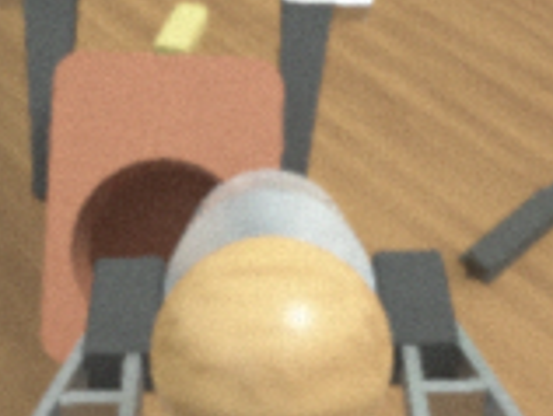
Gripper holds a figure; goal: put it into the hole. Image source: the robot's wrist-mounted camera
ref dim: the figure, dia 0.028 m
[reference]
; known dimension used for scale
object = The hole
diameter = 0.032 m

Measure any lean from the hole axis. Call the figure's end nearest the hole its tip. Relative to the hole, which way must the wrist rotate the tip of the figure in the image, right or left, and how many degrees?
Left, 2 degrees
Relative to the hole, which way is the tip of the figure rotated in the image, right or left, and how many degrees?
Right, 2 degrees
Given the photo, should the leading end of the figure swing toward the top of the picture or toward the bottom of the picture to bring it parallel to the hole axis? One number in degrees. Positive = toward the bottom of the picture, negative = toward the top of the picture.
+8
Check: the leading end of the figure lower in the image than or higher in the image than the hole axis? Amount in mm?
lower, 0.2 mm
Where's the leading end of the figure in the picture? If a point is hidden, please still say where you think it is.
[268, 250]
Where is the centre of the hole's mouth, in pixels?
[162, 249]
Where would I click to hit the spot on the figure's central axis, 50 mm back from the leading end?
[269, 303]
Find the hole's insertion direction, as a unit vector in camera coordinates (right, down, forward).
[-0.03, 0.08, 1.00]
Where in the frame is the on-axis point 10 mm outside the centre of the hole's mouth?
[159, 249]
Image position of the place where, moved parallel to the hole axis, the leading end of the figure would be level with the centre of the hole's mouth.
[267, 250]
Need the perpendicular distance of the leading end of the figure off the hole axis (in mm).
18.3 mm
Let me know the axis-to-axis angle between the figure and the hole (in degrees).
8°
